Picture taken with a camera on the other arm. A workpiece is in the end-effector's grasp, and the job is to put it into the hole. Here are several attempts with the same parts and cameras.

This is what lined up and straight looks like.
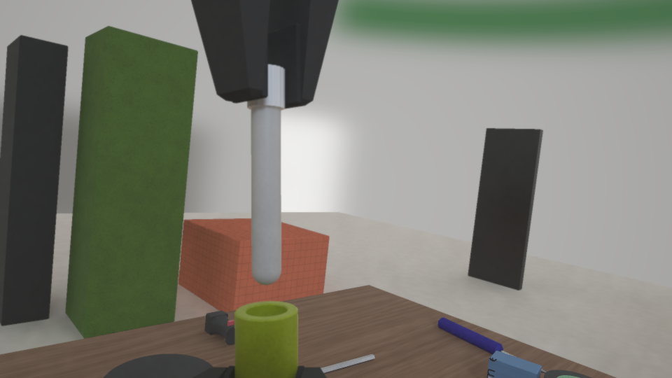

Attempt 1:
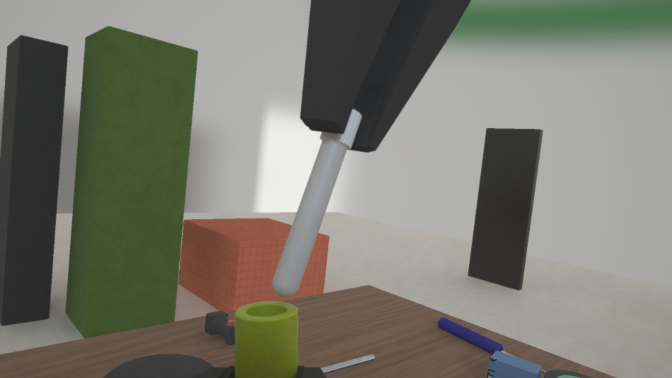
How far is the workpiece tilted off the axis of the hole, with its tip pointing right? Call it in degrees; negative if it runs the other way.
-20

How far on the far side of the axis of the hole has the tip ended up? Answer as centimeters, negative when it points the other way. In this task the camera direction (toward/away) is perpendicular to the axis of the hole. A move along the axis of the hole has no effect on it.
0.64
